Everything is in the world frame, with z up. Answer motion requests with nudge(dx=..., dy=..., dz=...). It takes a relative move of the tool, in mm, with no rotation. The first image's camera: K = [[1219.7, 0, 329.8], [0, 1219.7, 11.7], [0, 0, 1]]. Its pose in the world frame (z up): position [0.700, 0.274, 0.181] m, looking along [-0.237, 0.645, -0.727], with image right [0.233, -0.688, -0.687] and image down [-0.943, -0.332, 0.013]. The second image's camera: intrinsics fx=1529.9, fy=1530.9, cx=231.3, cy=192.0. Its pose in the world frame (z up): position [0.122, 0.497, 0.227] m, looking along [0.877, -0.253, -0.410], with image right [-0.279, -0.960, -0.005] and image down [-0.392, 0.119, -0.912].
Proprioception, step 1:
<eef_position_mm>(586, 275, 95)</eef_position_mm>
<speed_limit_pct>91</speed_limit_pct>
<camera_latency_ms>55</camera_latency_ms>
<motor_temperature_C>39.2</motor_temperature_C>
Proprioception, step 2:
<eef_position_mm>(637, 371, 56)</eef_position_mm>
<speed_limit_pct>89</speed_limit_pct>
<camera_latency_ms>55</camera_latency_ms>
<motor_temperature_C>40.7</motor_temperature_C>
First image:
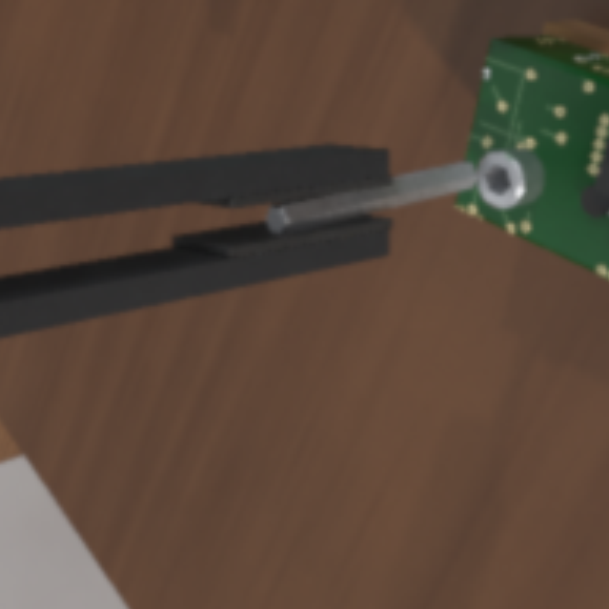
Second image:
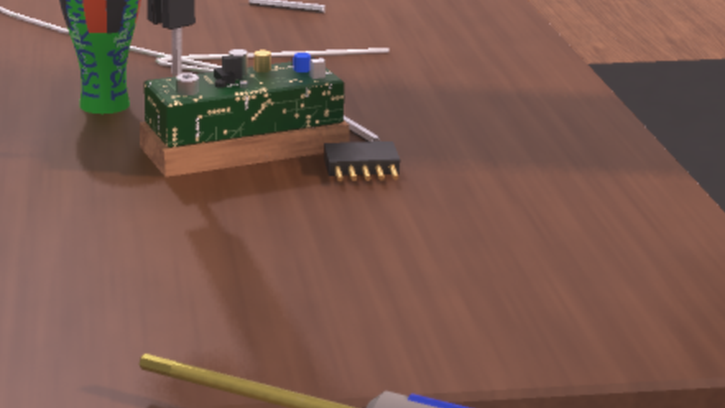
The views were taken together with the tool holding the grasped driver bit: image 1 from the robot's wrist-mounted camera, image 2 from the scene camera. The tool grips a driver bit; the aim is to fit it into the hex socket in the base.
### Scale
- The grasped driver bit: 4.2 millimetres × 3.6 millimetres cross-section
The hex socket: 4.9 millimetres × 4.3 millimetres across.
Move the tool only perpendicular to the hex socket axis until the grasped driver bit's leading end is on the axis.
nudge(dx=1, dy=-4, dz=0)
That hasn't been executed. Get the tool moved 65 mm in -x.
nudge(dx=-65, dy=0, dz=0)
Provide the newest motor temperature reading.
40.7 C
